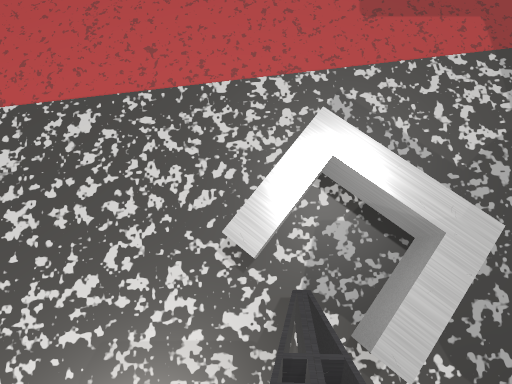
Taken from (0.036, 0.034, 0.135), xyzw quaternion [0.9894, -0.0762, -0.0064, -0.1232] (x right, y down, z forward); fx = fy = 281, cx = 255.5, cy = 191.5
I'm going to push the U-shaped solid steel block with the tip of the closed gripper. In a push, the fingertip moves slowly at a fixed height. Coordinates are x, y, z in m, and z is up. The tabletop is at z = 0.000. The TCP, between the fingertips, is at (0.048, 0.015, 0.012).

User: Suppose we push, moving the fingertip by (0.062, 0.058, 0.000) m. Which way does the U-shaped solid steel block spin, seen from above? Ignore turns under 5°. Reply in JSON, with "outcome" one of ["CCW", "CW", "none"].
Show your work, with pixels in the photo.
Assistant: The push goes from (300, 304) to (409, 150).
In the photo, it goes mostly up.
The center of mass is at (362, 218).
The push's line passes through the center of mass.
Pushing up, through the center of mass, slides it with almost no turn.
Answer: {"outcome": "none"}

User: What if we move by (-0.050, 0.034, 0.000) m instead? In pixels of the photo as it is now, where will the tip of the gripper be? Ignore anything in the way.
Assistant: (172, 239)

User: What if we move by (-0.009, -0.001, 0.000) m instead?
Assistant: (278, 310)
